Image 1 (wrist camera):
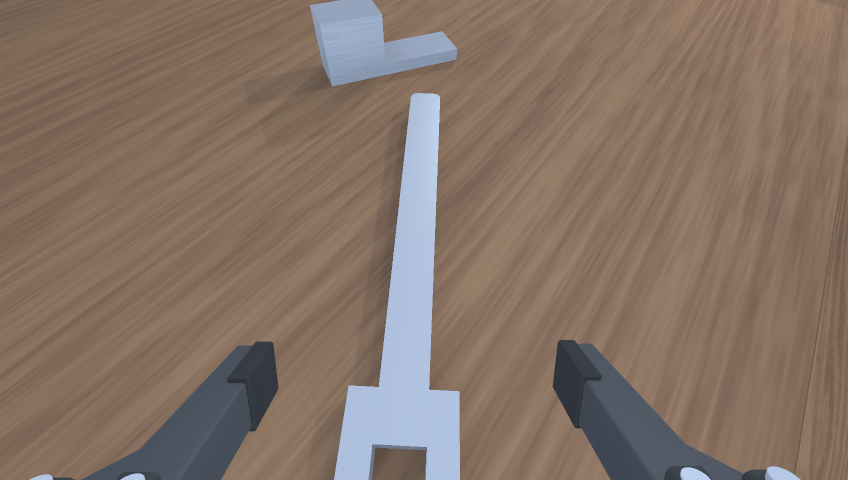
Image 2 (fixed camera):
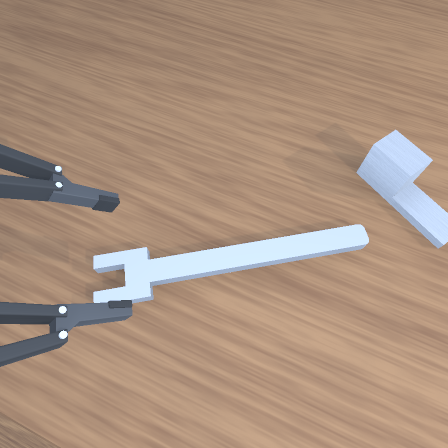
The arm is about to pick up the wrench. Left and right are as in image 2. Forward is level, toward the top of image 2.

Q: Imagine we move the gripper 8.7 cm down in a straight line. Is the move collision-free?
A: No.
